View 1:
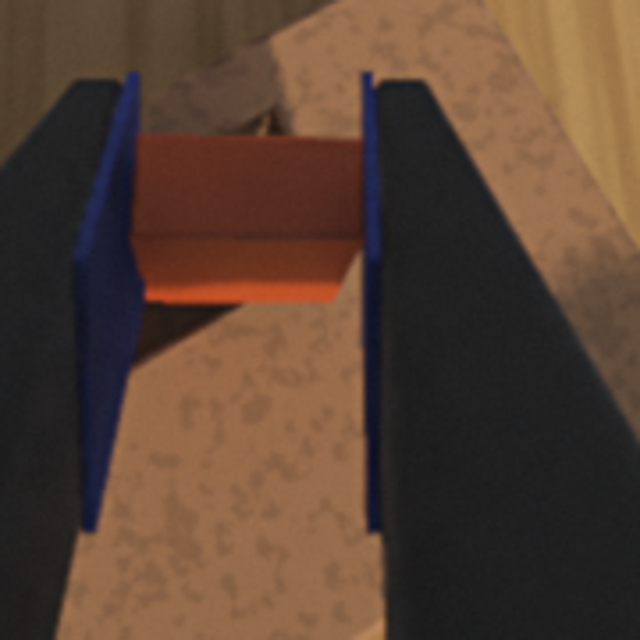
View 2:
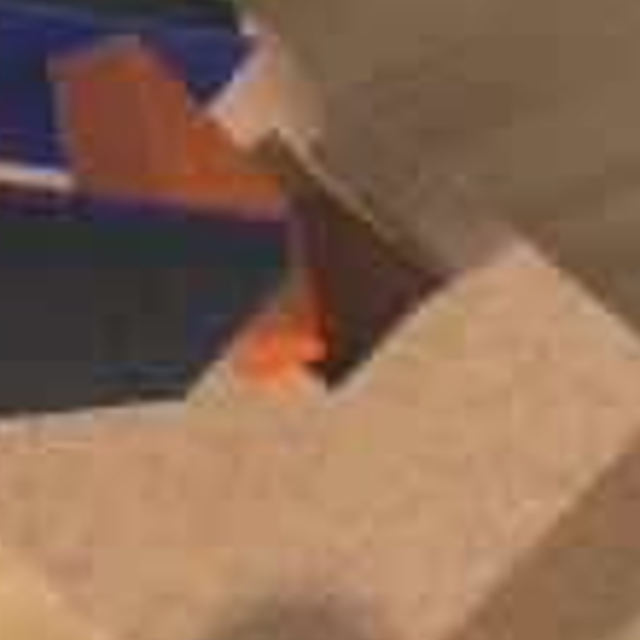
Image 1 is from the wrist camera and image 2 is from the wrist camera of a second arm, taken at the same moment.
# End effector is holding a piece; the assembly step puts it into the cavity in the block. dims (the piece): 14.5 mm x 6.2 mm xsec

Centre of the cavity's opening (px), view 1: [198, 233]
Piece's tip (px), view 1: [241, 260]
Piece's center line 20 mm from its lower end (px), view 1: [246, 215]
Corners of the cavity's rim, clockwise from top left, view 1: [50, 228], [272, 106], [343, 237], [117, 372]
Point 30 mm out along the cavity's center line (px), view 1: [208, 143]
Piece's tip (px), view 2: [268, 289]
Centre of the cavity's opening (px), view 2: [302, 253]
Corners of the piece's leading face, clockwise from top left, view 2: [211, 225], [288, 196], [327, 355], [249, 384]
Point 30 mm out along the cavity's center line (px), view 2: [158, 98]
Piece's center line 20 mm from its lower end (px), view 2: [163, 186]
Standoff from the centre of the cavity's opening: 0.003 m
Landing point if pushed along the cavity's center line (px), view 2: [280, 302]
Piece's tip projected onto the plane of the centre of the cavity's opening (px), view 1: [239, 266]
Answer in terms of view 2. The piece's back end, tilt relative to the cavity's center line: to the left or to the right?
Left
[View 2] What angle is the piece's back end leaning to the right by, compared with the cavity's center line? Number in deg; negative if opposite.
-2
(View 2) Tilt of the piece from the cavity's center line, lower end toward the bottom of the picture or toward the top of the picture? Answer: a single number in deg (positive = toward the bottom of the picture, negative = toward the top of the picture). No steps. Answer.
1
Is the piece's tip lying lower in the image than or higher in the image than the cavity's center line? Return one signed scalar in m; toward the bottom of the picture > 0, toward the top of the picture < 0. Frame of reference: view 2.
0.004
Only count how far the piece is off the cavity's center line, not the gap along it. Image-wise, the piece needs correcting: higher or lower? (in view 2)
Higher
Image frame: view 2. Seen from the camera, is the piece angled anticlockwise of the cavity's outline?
No
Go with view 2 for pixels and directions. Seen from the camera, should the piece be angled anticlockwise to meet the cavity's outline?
Yes
